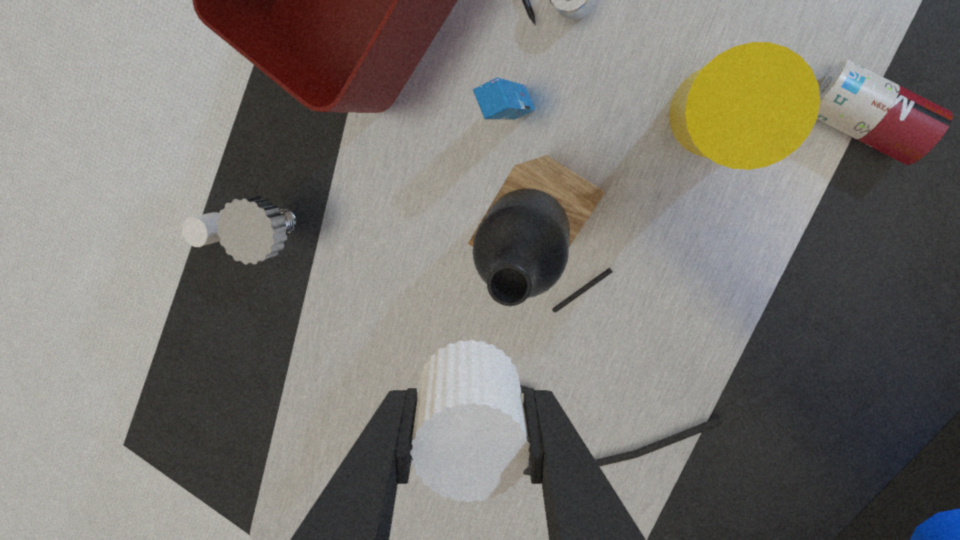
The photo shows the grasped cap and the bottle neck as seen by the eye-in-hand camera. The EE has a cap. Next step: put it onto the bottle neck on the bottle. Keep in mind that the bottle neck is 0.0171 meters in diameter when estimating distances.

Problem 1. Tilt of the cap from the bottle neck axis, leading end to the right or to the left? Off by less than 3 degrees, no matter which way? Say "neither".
left

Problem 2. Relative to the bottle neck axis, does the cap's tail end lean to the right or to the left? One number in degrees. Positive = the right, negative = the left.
11

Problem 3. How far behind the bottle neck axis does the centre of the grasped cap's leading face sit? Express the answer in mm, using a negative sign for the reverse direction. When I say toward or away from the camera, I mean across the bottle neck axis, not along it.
-4.6

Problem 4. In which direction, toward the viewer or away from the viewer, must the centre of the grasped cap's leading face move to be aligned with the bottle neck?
away

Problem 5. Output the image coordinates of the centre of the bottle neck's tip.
(508, 285)

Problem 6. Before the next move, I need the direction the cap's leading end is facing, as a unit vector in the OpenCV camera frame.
[-0.02, -0.35, 0.94]

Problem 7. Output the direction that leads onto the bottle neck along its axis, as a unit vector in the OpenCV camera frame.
[0.16, -0.31, 0.94]

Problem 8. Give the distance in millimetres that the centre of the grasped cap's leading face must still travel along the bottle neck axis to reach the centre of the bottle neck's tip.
85.7 mm

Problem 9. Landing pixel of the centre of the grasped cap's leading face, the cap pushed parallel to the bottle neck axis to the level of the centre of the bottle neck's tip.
(508, 273)

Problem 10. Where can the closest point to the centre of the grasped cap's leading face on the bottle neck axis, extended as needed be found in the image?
(470, 402)

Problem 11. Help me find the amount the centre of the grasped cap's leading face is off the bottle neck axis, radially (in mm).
4.9
